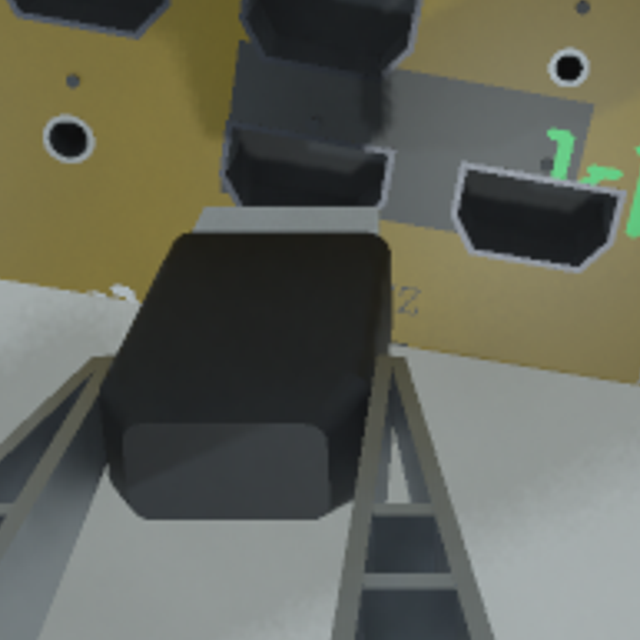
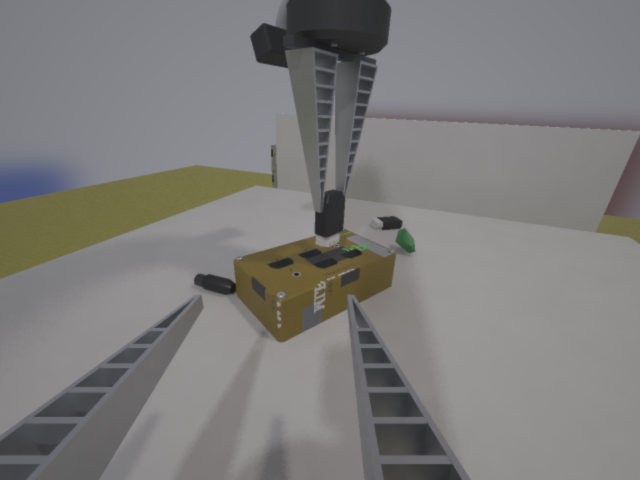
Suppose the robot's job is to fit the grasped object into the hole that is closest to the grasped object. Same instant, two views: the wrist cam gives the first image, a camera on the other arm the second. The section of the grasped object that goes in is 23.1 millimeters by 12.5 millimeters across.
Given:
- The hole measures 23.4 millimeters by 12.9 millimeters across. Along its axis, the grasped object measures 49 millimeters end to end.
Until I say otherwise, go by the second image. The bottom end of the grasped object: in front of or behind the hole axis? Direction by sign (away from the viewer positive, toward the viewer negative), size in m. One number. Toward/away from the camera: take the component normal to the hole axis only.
+0.0011

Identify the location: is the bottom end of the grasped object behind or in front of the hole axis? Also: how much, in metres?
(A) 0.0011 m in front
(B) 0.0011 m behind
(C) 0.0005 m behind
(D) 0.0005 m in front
B

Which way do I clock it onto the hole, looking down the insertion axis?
Clockwise

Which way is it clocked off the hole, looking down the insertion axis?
Counterclockwise

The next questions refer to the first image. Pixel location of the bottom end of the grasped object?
(294, 248)

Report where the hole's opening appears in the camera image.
(304, 180)

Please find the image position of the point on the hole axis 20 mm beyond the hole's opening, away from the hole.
(285, 240)

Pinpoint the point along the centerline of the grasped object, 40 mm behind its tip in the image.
(242, 421)

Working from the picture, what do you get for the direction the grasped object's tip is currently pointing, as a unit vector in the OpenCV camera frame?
[0.00, -0.35, 0.94]

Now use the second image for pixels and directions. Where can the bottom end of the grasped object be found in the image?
(328, 242)

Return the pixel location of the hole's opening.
(326, 263)

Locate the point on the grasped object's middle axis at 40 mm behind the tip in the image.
(330, 201)

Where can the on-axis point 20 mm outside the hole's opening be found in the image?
(327, 244)

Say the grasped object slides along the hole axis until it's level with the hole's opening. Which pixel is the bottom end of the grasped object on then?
(327, 262)

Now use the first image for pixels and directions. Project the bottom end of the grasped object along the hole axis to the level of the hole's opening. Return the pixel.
(314, 181)

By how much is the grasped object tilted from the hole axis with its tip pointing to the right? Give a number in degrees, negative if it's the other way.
0

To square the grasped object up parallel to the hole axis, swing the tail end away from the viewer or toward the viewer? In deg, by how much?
0 deg

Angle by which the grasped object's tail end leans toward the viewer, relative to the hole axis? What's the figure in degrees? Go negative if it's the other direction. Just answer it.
0

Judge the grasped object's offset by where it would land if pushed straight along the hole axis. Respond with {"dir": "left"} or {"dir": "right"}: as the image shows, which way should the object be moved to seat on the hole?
{"dir": "left"}

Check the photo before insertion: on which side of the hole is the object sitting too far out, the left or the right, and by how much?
The right, 1.5 mm
